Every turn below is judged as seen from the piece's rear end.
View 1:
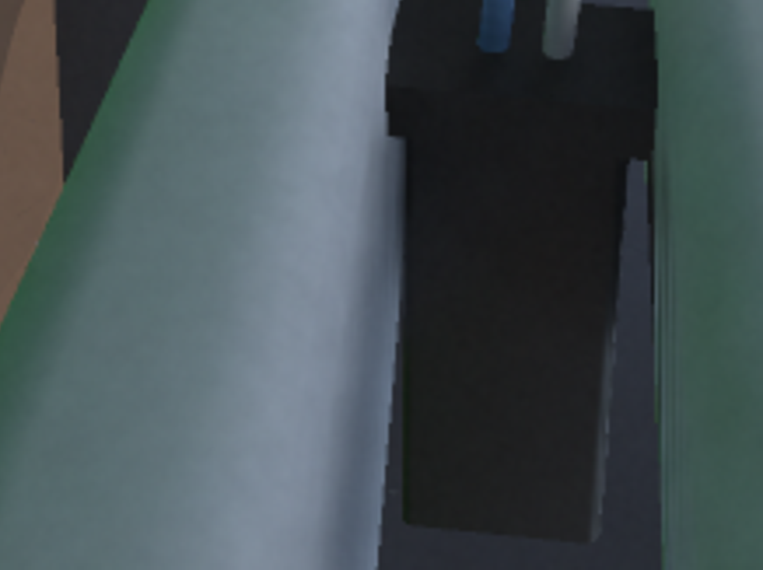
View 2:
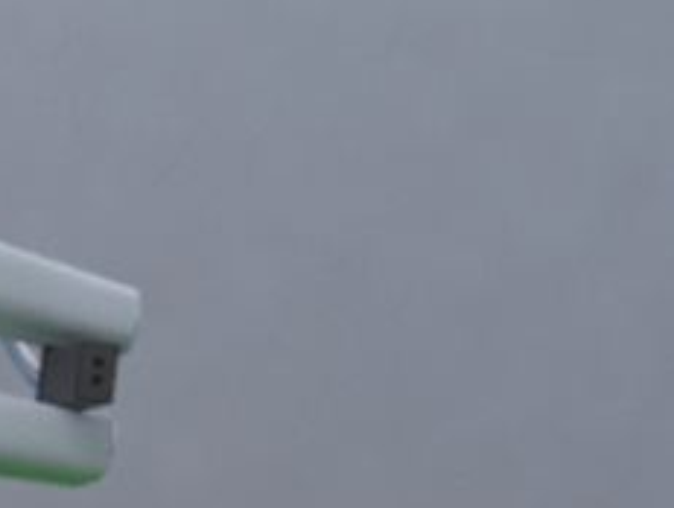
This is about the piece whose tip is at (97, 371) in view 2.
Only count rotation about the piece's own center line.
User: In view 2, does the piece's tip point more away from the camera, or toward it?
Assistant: toward

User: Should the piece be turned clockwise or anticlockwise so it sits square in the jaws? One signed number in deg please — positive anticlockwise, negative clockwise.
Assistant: 5
